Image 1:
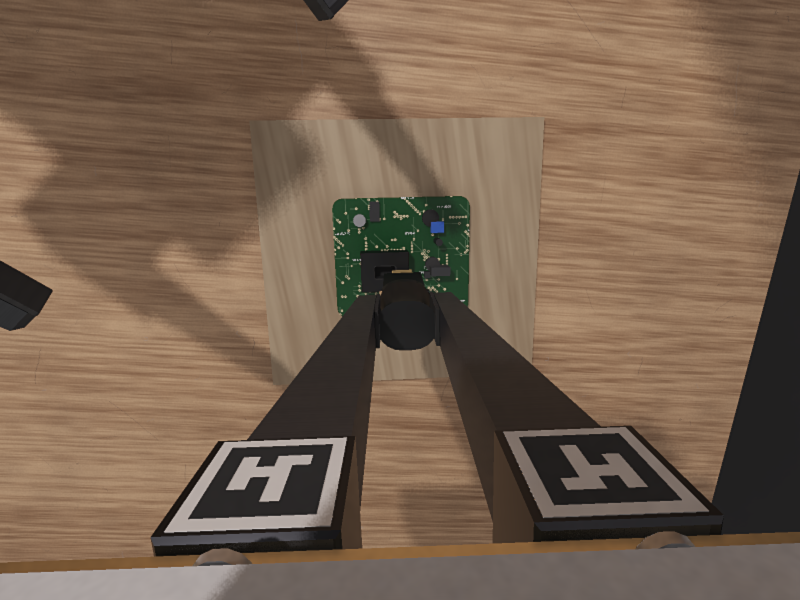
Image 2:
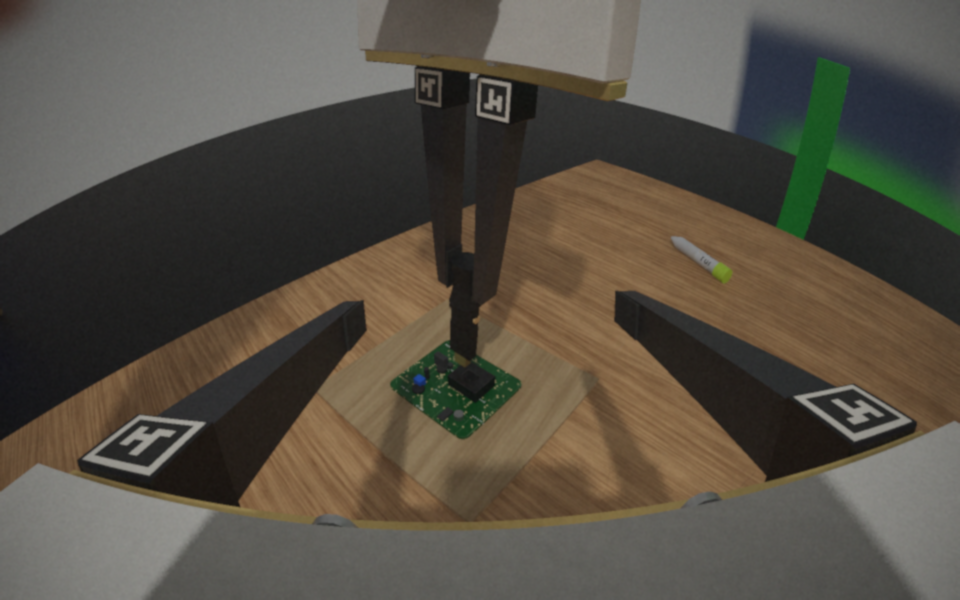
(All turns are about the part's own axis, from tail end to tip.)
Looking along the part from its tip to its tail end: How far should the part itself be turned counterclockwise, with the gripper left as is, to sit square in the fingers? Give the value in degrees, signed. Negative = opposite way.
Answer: 0

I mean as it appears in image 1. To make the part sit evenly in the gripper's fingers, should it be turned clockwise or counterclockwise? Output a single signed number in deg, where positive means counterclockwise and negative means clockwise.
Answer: 0

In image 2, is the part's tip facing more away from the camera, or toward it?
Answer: away
